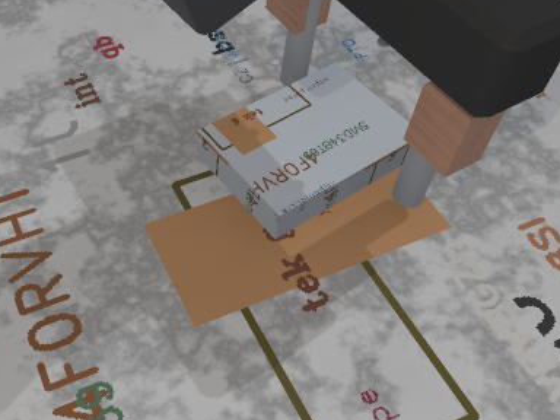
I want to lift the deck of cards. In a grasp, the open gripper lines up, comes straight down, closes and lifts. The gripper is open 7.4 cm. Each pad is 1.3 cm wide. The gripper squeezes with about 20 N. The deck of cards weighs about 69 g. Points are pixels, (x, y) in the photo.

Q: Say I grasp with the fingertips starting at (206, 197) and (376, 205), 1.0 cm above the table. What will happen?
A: It slips out as the fingers close.
